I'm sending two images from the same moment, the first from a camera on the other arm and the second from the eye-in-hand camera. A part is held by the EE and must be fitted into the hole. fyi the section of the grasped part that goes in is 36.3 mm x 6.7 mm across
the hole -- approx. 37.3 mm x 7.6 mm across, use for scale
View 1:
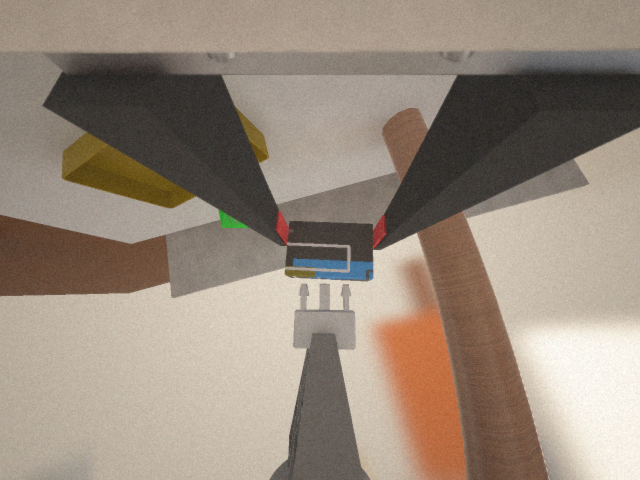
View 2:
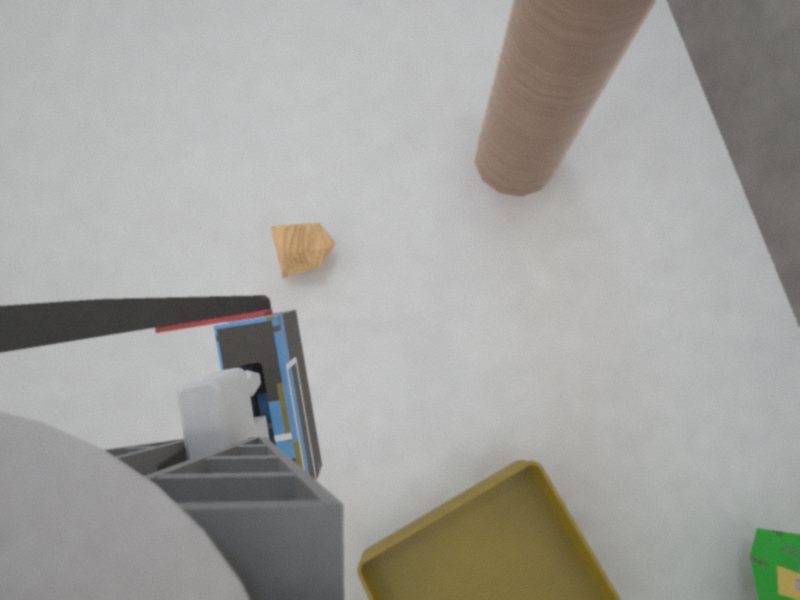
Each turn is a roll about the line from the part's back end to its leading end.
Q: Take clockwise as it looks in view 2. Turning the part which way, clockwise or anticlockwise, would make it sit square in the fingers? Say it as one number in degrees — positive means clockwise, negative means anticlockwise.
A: +8

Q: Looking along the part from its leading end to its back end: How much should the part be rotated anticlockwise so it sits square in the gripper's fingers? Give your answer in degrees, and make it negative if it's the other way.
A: +8

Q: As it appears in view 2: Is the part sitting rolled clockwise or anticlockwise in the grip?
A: anticlockwise

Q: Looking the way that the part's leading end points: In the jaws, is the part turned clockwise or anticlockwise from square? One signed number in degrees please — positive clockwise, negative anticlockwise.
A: -8
